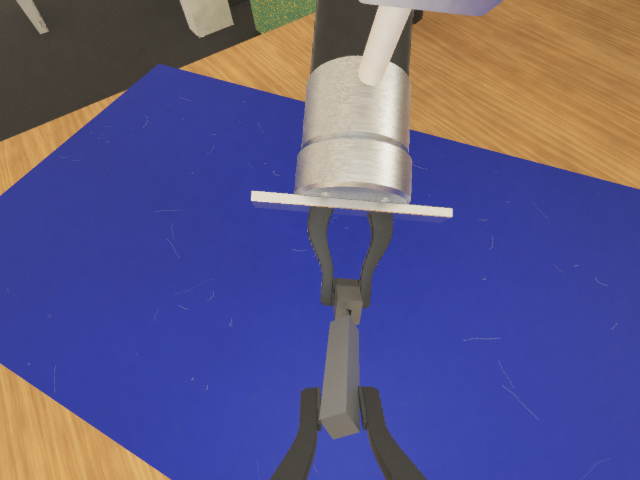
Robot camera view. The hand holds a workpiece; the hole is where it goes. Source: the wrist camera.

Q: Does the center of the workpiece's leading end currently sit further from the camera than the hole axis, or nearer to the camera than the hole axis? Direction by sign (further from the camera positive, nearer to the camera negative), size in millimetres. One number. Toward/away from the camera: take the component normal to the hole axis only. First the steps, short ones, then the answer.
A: Tip at (345, 310), hole at (348, 312)
Gap along the axis ≈ 1.4 mm
Pushed straight in, it lands at (345, 308)
Its miss has a component of 4.2 px nearer to the camera
Scale that way ≈ 1.55 px/mm
Offset = 4.2 / 1.55 = 2.7 mm
Answer: -2.7

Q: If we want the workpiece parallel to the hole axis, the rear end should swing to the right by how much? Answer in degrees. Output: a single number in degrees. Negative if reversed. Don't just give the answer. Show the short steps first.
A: Tip at (345, 310)
50 mm back along its center line: (341, 384)
If it were straight, that would be at (355, 384)
The difference has a component of 13.5 px to the left
At about 2.51 px/mm, that's 13.5 / 2.51 = 5.4 mm
Its rear end leans asin(5.4 / 50) = 6° that way, so its tip points to the right
Answer: +6

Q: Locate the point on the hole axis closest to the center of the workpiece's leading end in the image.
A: (348, 314)
